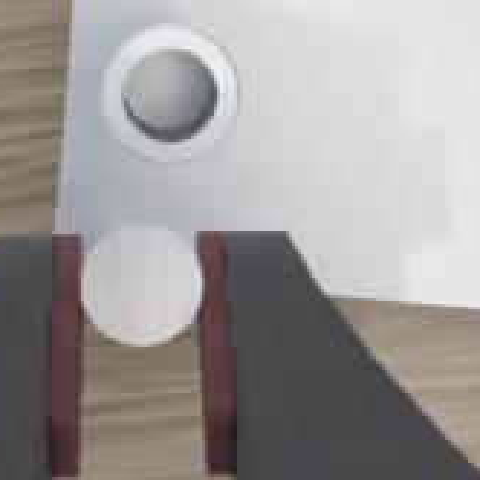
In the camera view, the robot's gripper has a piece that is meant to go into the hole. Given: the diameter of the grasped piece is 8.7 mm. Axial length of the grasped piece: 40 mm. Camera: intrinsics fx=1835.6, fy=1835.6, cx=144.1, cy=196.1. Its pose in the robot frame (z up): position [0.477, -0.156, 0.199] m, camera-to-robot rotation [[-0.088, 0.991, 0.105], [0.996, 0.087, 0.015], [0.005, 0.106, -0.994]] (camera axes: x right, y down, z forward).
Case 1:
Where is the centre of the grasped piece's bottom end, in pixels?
(134, 260)
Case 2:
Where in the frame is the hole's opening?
(170, 95)
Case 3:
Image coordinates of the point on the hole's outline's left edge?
(122, 95)
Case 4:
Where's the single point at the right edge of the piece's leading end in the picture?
(181, 260)
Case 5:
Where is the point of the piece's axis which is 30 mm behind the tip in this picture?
(139, 277)
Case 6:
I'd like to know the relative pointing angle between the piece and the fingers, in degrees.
33 degrees
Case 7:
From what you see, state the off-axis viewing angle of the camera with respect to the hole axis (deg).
3 degrees
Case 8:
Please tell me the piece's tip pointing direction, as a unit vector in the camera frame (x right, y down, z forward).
[-0.02, -0.01, 1.00]
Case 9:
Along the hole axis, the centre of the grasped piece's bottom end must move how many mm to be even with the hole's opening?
Can't tell exactly from nearly end-on: probably 0 to 19 mm. A look from the side would settle it.
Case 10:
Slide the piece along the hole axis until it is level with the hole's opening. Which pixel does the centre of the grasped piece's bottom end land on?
(134, 243)
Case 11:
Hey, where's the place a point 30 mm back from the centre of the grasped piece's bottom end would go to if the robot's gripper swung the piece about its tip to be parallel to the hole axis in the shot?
(134, 315)
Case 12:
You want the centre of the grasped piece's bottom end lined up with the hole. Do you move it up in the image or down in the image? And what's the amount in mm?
Up, 15 mm
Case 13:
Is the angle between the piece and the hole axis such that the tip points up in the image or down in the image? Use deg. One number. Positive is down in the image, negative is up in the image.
6
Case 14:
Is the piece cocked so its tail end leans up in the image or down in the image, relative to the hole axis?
Up
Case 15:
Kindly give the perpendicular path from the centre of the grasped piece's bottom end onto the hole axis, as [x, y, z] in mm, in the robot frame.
[-15.1, 2.2, 0.0]
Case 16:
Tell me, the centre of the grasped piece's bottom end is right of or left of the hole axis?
Left
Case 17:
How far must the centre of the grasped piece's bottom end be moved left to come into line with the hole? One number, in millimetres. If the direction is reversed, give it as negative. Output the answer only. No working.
-4
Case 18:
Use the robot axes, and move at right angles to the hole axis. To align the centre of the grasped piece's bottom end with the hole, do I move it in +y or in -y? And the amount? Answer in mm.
+y, 2 mm
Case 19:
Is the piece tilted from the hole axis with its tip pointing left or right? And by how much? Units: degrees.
Left, 1 degree
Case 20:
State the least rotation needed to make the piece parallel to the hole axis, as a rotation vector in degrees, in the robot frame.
[0, 6, 0]
